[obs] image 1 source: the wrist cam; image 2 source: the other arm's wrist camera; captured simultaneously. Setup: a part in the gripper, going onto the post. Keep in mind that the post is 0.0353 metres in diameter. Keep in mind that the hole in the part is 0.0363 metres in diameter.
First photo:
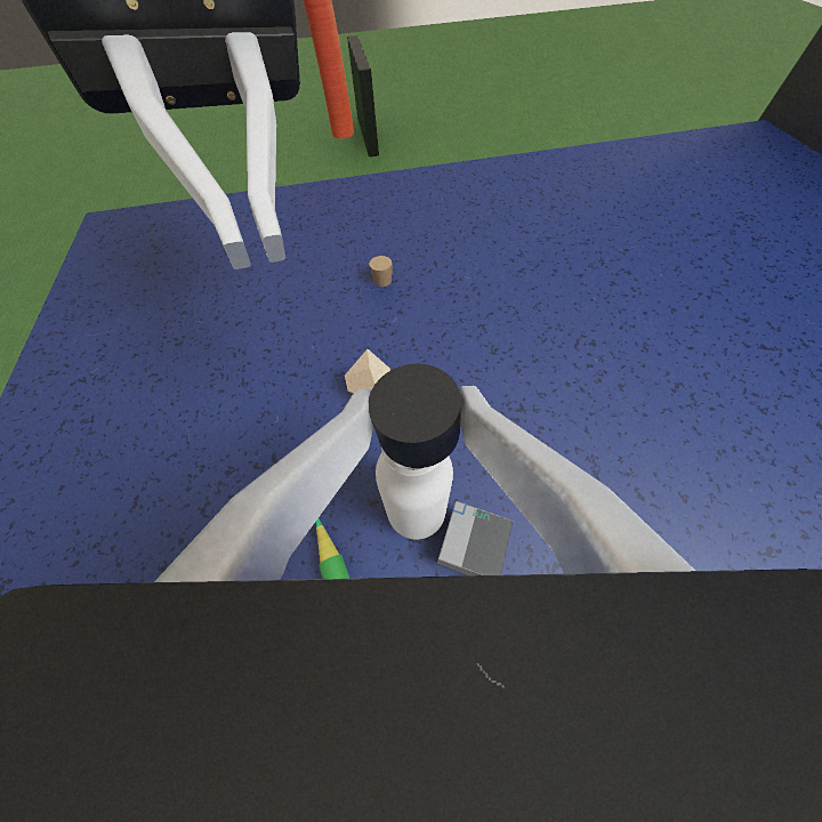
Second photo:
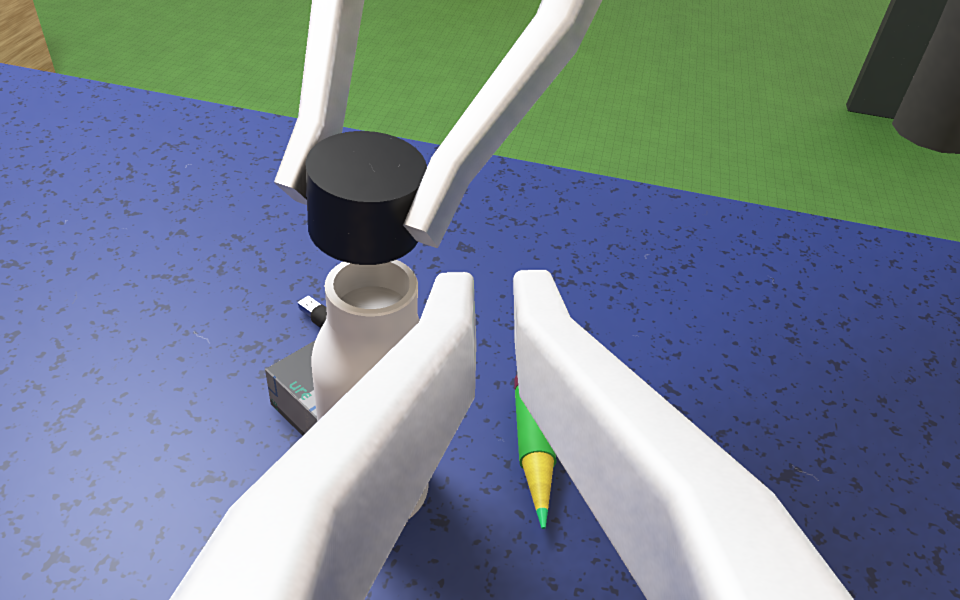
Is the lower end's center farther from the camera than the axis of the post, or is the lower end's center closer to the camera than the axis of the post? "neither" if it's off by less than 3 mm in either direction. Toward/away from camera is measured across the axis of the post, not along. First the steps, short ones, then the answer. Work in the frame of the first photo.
The first photo: lower end at [418, 430], post at [412, 445]
The second photo: lower end at [365, 227], post at [371, 283]
Let g be the gap along the axis, d the offset away from the first photo's camera, and s the offset to the right in the first photo
s ≈ 3.5 mm
In the first photo it looks 7.4 mm out along the axis: 0.41 g + 0.91 d - 0.02 s = 7.4
In the second photo it looks 20.2 mm out along the axis: 0.75 g - 0.57 d + 0.32 s = 20.2
Solving: g = 23.6 mm, d = -2.4 mm
Answer: neither
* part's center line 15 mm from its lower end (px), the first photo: [416, 415]
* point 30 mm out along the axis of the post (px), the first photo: [411, 419]
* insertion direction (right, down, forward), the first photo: [0.03, 0.52, 0.85]
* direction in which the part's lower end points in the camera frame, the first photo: [0.10, 0.53, 0.84]
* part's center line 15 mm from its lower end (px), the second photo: [366, 194]
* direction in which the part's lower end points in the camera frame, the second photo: [-0.13, 0.70, 0.70]
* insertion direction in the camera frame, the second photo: [-0.07, 0.74, 0.67]
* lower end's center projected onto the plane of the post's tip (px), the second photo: [366, 276]
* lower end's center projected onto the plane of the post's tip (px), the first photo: [419, 449]
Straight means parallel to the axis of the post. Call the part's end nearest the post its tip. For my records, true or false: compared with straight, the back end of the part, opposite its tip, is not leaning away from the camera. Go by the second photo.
True
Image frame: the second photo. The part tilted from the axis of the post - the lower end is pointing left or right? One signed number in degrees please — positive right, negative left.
-3
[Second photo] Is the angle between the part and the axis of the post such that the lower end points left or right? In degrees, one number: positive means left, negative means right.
3
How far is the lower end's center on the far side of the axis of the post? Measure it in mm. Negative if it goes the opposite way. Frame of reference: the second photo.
3.8
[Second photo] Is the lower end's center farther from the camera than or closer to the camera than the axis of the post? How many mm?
3.8 mm farther
